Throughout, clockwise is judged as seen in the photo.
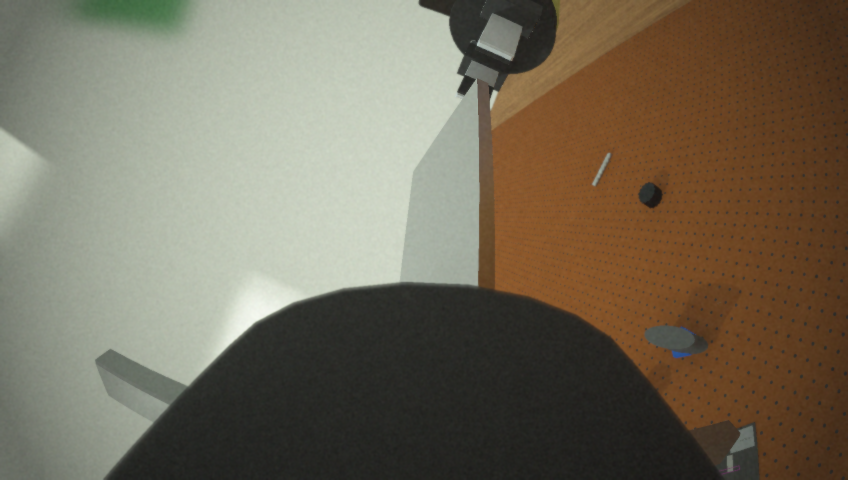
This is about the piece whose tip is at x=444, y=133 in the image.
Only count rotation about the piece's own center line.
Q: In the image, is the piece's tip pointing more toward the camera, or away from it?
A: Away

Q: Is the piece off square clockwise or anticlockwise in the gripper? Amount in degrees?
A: Clockwise, 19.6 degrees

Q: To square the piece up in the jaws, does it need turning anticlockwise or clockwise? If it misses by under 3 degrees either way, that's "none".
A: Anticlockwise
